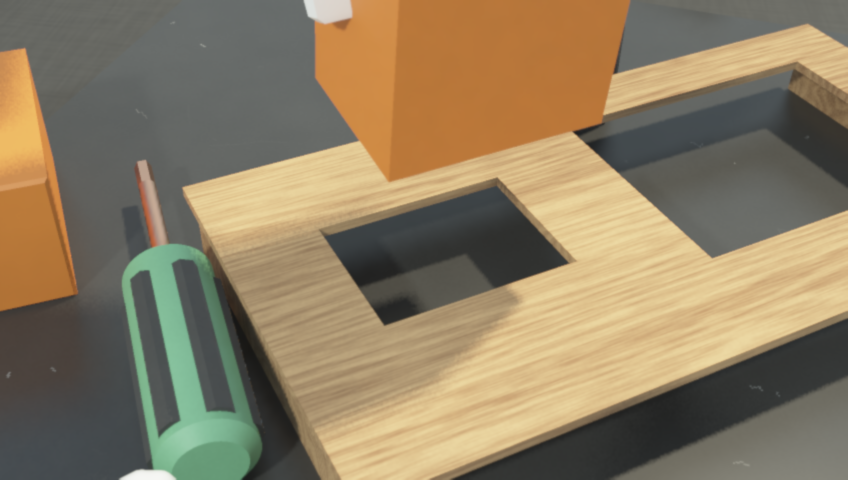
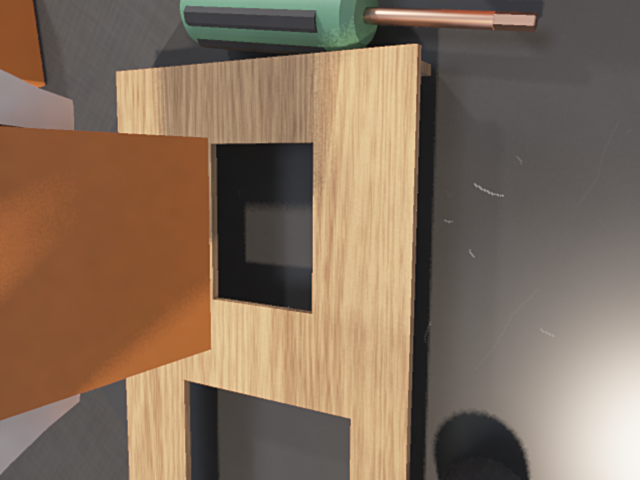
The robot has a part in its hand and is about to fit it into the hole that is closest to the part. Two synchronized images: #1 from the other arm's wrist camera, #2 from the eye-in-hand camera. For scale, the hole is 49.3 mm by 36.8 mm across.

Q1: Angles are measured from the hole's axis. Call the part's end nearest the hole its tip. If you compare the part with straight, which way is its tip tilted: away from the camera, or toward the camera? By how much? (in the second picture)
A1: Toward the camera, 5.8 degrees

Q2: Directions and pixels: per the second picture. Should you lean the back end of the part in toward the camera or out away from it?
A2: toward

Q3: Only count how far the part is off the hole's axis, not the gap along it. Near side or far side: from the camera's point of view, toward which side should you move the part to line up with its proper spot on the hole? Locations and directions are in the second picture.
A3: Near side

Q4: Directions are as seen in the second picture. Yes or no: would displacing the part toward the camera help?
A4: Yes
